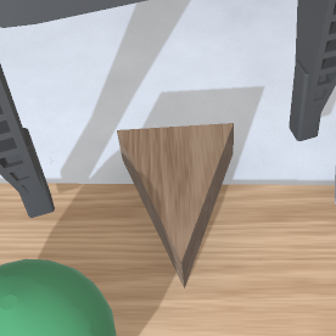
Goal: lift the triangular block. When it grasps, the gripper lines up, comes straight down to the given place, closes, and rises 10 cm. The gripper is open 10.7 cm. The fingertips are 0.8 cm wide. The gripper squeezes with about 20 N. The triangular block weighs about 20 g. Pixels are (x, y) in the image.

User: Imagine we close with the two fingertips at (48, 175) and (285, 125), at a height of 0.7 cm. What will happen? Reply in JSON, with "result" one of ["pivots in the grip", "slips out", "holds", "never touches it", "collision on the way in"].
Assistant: {"result": "holds"}
